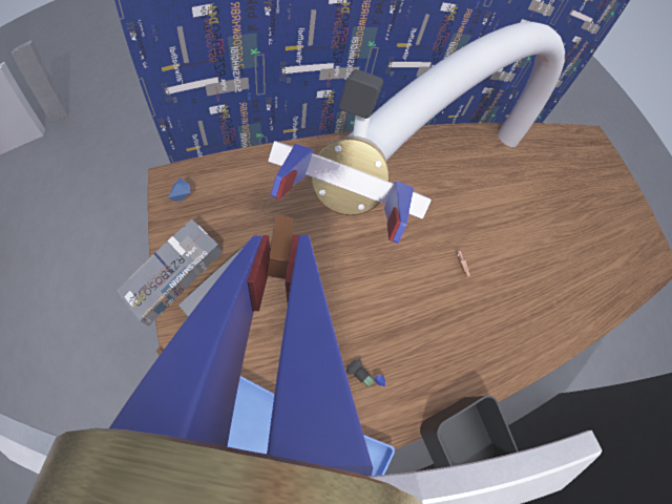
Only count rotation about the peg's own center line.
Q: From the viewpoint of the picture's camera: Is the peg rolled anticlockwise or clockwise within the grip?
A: clockwise
